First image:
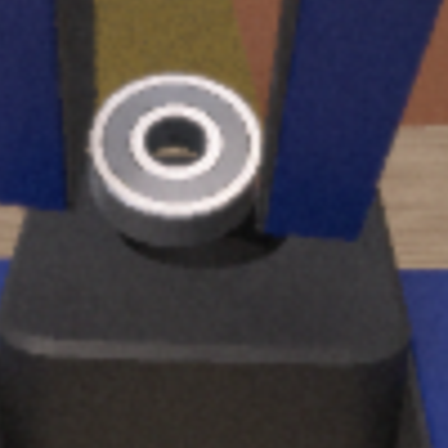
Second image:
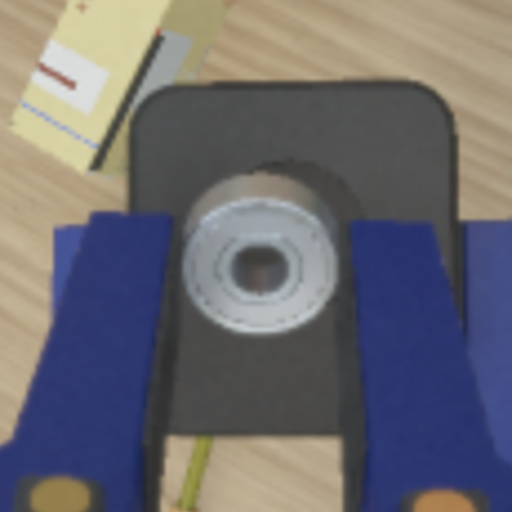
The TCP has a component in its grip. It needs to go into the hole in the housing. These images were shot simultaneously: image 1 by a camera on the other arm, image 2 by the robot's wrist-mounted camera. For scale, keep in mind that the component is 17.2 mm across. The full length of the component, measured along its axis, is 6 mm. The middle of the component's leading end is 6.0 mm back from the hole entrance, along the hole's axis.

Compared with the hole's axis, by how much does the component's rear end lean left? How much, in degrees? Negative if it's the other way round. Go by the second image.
-2.1
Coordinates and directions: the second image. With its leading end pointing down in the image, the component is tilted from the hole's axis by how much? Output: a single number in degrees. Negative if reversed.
-29.7
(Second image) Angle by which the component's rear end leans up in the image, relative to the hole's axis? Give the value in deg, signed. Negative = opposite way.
-29.7
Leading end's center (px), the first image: x=174, y=174
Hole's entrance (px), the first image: x=203, y=226
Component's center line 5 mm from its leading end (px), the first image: x=175, y=146
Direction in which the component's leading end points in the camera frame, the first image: [-0.04, 0.62, 0.78]
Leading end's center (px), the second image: x=260, y=241
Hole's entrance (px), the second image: x=289, y=237
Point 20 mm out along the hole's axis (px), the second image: x=282, y=242
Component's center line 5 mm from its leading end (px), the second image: x=259, y=265
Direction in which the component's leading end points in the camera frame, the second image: [0.02, -0.38, 0.92]
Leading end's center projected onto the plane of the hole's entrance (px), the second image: x=263, y=240
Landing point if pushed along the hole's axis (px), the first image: x=173, y=226
